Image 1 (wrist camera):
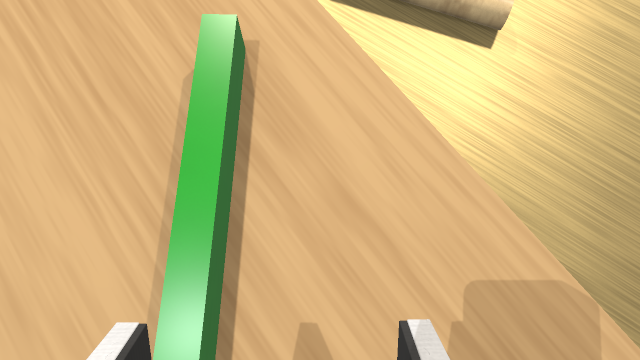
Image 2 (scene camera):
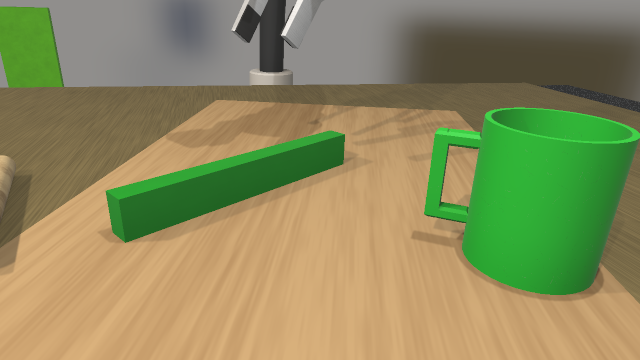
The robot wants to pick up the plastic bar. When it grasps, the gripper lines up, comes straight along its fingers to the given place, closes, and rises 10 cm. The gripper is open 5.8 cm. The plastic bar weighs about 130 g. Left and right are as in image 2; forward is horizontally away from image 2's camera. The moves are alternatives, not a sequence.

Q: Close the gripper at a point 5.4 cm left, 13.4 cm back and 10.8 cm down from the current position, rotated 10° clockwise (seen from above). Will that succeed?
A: Yes.

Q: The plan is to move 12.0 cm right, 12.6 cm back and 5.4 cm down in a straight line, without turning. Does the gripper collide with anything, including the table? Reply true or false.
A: true

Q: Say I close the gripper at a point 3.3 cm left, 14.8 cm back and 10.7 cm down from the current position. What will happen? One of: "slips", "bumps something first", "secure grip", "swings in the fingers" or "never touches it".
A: bumps something first

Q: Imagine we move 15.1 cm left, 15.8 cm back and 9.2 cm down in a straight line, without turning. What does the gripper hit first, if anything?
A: Nothing

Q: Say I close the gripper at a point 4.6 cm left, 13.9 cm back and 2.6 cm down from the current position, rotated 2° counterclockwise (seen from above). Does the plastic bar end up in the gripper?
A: No

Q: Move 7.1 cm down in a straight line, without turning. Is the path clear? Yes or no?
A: Yes

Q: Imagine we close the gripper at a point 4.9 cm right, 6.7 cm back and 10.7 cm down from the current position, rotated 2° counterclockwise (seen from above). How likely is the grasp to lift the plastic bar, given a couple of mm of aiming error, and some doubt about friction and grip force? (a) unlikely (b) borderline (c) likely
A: a

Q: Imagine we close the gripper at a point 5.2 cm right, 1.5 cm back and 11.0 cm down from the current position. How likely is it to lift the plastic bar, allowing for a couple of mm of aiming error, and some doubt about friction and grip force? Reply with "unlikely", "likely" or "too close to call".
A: likely

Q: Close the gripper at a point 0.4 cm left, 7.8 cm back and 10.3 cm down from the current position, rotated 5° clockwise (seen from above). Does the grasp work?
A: Yes
